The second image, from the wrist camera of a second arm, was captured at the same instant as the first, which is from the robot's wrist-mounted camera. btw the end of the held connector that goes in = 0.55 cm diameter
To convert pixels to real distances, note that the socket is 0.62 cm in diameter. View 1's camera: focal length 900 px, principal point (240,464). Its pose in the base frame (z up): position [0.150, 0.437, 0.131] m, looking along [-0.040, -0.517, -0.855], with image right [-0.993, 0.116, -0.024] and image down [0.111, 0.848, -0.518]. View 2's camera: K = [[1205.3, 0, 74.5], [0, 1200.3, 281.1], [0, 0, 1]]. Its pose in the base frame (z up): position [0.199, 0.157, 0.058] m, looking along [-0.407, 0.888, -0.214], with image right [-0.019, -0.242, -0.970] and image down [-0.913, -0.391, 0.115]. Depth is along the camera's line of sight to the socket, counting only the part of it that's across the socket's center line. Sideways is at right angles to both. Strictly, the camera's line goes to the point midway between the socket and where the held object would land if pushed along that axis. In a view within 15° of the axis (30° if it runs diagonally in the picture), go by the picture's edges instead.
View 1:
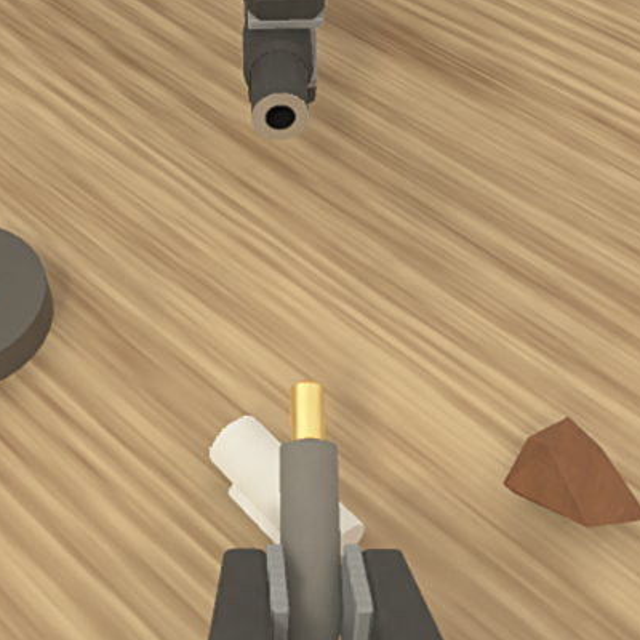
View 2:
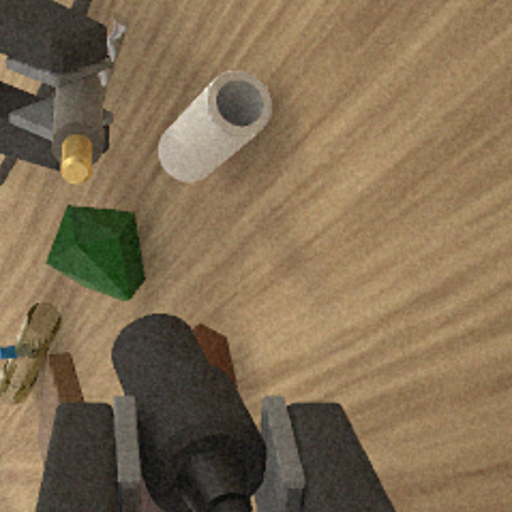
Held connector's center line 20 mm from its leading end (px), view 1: (309,501)
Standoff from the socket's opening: 61.0 mm
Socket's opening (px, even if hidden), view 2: (154,350)
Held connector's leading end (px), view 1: (306,384)
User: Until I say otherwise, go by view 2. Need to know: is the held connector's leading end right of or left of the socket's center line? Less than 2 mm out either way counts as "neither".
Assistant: neither
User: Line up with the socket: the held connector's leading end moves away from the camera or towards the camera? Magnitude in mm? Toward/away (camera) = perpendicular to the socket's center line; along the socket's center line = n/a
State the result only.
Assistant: 2.9 mm towards
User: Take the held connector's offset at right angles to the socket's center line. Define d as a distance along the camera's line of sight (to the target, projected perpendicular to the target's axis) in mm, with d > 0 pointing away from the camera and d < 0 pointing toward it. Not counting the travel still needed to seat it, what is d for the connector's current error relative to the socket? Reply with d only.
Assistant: 2.9
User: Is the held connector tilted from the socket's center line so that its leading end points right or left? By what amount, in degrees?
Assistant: 11° left
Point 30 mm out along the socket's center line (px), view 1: (285,234)
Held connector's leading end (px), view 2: (76,172)
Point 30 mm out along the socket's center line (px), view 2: (105,243)
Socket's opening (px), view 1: (280,117)
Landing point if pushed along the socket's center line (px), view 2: (164,365)
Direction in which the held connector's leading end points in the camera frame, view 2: [-0.02, 0.51, -0.86]
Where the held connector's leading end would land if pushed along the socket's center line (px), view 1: (292,123)
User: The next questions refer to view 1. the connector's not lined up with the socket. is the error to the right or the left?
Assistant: to the right
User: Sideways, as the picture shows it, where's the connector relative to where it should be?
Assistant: Too far right
